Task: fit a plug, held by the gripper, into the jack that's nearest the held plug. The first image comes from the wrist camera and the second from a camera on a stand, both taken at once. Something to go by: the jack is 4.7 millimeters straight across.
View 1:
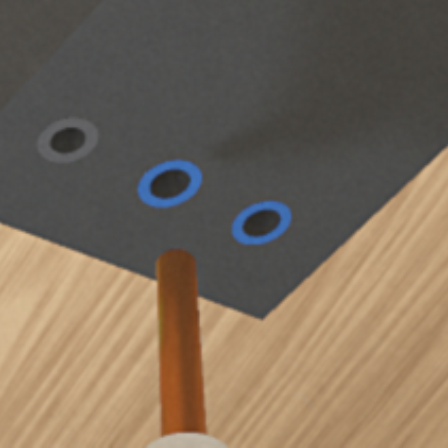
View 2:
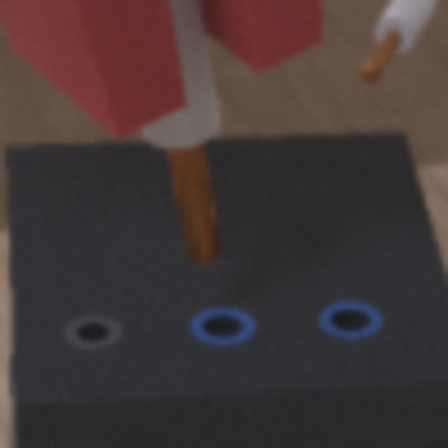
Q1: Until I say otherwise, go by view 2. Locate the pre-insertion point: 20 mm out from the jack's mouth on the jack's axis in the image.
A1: (224, 173)
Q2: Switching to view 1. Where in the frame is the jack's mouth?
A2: (170, 183)
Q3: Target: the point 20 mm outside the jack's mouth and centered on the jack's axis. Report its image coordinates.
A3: (215, 378)
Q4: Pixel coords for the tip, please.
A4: (175, 257)
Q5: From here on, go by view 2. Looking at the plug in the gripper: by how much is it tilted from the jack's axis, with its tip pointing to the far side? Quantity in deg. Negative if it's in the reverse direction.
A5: 5.9
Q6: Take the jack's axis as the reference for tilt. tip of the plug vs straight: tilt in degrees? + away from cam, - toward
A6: +5.9°
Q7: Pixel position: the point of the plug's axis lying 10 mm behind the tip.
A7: (192, 185)
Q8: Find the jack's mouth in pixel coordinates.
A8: (223, 326)
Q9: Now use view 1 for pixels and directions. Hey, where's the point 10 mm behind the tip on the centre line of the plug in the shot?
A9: (180, 362)
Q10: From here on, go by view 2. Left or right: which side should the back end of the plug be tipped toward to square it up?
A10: Right
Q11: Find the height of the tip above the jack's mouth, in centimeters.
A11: 0.93 cm
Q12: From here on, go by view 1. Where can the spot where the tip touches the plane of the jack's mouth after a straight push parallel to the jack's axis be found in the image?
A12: (157, 176)
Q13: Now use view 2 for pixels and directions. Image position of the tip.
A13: (205, 256)
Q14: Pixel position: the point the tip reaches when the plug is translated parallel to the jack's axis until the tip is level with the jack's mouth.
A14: (204, 326)
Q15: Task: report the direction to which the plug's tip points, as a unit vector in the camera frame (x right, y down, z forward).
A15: [0.07, 0.80, 0.60]
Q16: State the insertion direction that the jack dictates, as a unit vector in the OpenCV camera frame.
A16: [-0.06, 0.86, 0.50]
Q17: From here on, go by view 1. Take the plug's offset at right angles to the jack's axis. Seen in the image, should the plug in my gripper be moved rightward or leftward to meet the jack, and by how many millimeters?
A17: Rightward, 1.1 mm
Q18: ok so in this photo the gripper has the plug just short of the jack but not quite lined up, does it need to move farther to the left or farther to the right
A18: farther to the right
